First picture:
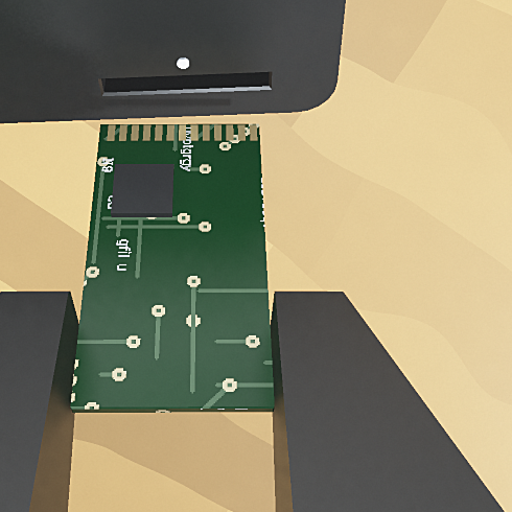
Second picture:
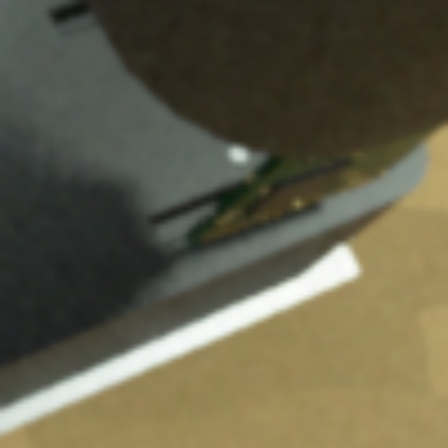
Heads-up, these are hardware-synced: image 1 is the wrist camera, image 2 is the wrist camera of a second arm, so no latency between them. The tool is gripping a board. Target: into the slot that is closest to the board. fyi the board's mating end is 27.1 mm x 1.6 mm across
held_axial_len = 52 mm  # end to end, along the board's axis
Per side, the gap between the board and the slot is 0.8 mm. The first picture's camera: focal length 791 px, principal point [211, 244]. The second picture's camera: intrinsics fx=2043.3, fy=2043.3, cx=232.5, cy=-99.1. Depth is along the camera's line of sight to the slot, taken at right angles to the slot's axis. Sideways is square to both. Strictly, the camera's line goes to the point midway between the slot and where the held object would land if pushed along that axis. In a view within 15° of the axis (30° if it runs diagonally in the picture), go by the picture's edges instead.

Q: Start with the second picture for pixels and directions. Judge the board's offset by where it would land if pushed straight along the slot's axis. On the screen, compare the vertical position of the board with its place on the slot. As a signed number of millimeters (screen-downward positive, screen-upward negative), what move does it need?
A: -3.6 mm
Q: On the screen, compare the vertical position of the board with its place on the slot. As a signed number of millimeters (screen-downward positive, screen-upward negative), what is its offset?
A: +3.6 mm
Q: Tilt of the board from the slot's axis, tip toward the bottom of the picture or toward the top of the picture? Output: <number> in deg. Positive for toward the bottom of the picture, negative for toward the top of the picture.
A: -1
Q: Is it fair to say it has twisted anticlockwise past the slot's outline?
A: No
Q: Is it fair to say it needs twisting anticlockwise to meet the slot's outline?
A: Yes
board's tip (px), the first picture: [180, 126]
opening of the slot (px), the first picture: [185, 84]
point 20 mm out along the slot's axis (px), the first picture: [183, 172]
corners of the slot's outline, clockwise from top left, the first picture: [100, 80], [269, 73], [269, 87], [103, 94]
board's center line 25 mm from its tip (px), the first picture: [176, 245]
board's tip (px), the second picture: [281, 207]
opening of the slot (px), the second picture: [255, 190]
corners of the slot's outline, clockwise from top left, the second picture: [151, 218], [341, 141], [353, 164], [163, 243]
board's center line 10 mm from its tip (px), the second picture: [315, 178]
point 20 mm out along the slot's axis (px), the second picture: [320, 130]
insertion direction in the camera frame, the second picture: [-0.36, 0.46, 0.81]
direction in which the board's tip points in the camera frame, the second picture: [-0.37, 0.45, 0.81]
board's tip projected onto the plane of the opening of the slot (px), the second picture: [262, 224]
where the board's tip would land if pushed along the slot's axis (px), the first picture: [180, 102]
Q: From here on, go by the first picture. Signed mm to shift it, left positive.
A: -0.7 mm
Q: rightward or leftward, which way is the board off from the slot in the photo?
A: leftward
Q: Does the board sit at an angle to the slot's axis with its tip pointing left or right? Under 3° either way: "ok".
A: ok
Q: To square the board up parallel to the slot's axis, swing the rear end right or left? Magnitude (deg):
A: 0°
